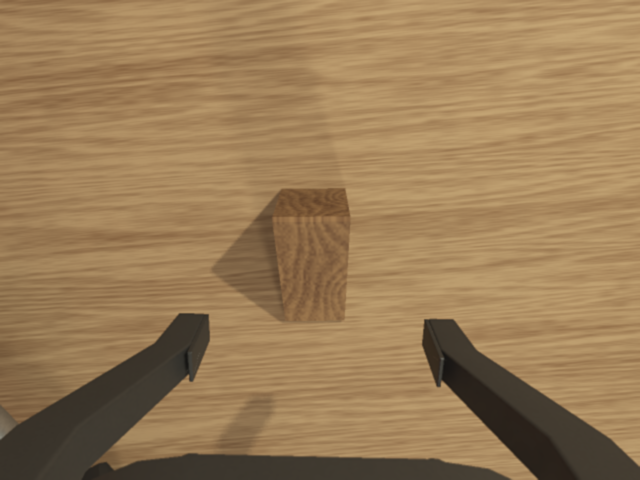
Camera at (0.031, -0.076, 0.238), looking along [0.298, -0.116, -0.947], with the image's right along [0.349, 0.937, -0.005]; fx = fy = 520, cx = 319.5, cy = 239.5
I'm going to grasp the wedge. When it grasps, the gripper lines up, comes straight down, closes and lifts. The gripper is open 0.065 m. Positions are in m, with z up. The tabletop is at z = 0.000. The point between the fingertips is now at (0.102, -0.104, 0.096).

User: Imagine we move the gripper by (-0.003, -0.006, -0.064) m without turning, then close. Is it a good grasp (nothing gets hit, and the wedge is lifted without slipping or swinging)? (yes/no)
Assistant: yes

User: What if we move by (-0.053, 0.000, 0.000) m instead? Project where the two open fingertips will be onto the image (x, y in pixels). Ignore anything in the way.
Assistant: (130, 165) and (367, 171)

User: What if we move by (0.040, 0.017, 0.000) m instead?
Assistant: (307, 415) and (507, 419)

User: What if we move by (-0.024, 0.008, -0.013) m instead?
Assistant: (210, 233) and (417, 238)

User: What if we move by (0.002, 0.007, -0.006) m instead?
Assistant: (236, 315) and (443, 320)

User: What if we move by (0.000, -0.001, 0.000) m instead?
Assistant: (207, 327) and (420, 332)

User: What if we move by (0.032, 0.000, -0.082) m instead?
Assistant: (272, 299) and (410, 302)
